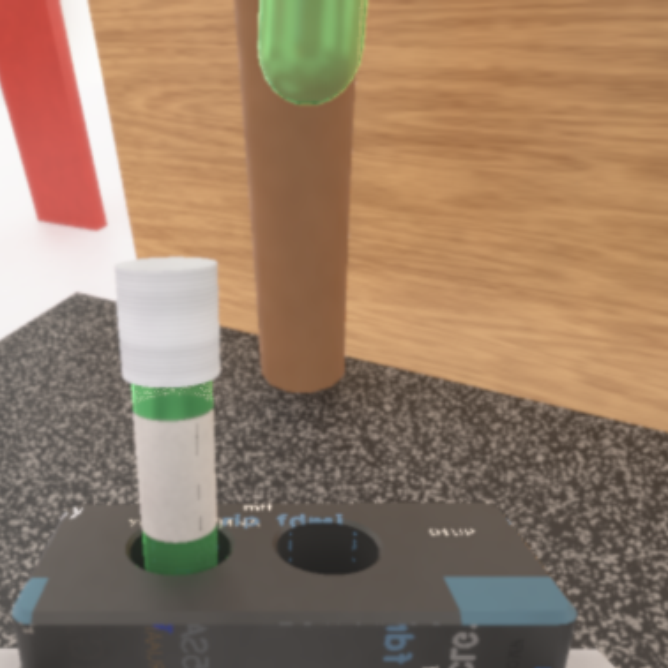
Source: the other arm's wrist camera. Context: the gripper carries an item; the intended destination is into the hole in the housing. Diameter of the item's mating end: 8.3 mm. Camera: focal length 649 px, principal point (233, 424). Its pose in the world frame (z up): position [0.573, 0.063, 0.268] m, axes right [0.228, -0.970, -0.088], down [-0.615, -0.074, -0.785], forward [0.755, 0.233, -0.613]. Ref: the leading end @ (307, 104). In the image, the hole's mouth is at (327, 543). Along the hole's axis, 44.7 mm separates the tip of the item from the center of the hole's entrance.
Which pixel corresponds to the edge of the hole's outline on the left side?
(276, 540)

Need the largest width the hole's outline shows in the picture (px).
103 px

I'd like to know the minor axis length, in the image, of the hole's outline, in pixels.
54 px

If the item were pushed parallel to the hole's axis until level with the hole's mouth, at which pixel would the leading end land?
(296, 569)

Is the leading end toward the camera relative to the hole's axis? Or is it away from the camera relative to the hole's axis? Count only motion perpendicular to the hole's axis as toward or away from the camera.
Toward

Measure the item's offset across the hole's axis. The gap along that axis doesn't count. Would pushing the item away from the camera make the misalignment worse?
No

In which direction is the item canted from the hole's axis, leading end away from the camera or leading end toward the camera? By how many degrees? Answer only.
0°

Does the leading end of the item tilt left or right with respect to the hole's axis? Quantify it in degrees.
Left, 2°

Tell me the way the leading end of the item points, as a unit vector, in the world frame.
[-0.30, 0.04, -0.95]

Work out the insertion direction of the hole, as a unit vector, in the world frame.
[-0.30, 0.00, -0.95]

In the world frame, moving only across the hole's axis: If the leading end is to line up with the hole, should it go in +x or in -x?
+x

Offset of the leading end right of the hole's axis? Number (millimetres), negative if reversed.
-3.3

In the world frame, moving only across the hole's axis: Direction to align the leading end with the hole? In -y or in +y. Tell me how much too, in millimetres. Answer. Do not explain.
-y, 2.6 mm
